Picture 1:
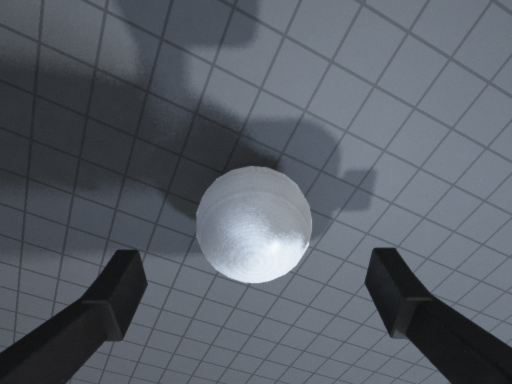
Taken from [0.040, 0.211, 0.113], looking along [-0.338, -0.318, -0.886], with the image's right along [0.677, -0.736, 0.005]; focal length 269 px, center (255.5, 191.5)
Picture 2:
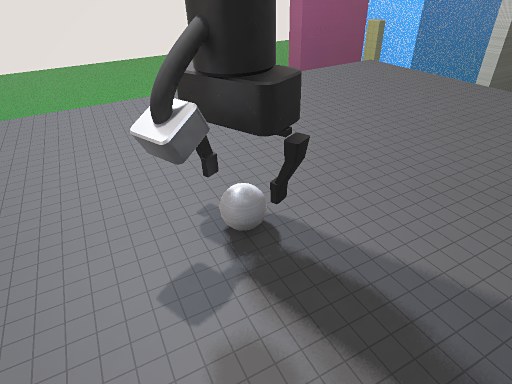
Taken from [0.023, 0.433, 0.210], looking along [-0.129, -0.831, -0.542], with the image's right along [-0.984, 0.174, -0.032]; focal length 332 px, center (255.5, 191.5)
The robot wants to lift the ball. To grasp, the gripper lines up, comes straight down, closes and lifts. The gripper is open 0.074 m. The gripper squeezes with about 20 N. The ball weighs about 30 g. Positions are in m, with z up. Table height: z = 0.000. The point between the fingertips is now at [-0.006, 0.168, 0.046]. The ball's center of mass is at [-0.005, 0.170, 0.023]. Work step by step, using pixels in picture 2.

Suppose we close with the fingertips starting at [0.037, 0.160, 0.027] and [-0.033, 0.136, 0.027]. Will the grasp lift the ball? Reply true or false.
Open fingertips: [198, 203] and [264, 182]
Their height above the table: 0.027 m
Way in: clear.
The fingers overlap it by 0.012 m from their tips.
They meet a corner or a slope.
That's too steep for friction to hold.
Answer: false
